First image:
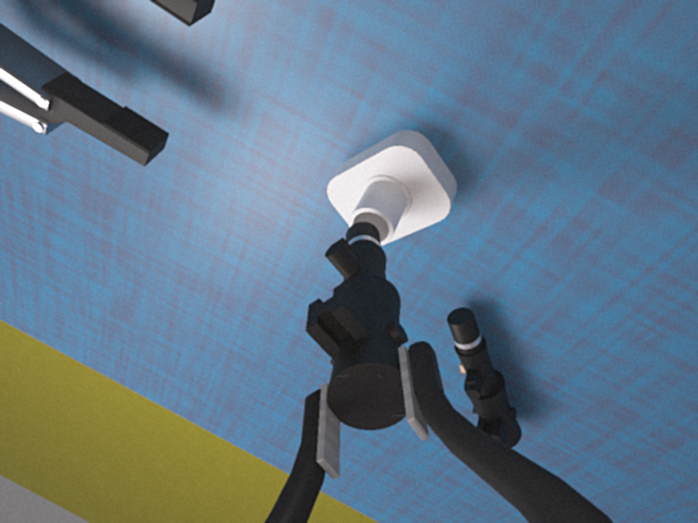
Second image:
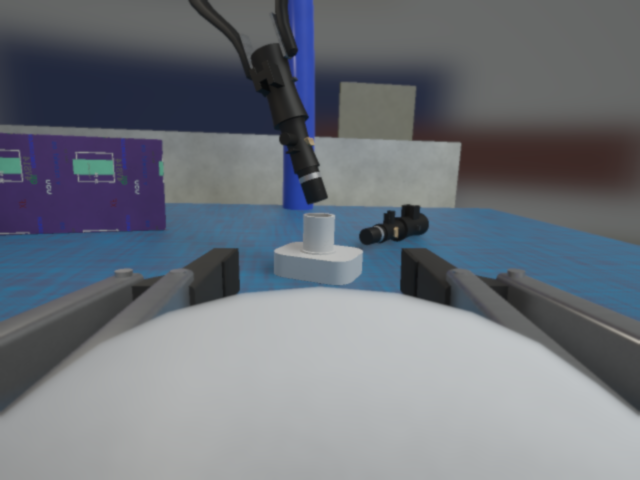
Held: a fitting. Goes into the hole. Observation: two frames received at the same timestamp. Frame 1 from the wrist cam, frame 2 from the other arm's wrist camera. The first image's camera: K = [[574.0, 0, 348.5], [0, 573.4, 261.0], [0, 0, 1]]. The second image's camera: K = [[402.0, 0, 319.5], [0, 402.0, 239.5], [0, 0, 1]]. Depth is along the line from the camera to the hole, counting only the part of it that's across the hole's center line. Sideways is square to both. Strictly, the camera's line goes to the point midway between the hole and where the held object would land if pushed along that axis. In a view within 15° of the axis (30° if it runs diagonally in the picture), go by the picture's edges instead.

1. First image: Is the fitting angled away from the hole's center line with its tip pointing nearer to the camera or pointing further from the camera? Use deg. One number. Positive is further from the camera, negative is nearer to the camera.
19

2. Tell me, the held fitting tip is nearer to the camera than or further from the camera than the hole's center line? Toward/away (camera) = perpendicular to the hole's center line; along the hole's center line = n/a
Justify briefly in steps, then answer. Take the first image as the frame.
The first image: tip at [362, 236], hole at [370, 227]
The second image: tip at [317, 201], hole at [319, 215]
Let g be the gap along the axis, d the offset away from the first image's camera, and s the offset to the right in the first image
s ≈ -1.3 mm
In the first image it looks 4.7 mm out along the axis: 0.65 g + 0.76 d = 4.7
In the second image it looks 8.6 mm out along the axis: 0.99 g + 0.02 d + 0.14 s = 8.6
Solving: g = 8.9 mm, d = -1.4 mm
Answer: nearer

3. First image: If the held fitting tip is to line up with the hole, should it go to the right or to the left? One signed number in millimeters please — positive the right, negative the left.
1.3

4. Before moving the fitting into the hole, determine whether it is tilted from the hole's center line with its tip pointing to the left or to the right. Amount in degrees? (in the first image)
left, 13°

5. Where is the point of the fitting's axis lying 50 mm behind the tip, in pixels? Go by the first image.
[365, 301]

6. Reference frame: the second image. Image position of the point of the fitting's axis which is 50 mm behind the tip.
[292, 125]

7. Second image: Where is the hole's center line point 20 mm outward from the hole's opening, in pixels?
[320, 183]

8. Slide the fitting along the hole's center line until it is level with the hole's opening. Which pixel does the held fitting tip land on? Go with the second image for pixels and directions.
[317, 215]

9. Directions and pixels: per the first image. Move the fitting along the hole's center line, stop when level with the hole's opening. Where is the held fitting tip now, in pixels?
[369, 224]

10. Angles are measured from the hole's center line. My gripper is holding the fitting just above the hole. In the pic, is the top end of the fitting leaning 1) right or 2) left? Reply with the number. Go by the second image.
2

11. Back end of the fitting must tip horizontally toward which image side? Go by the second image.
Right
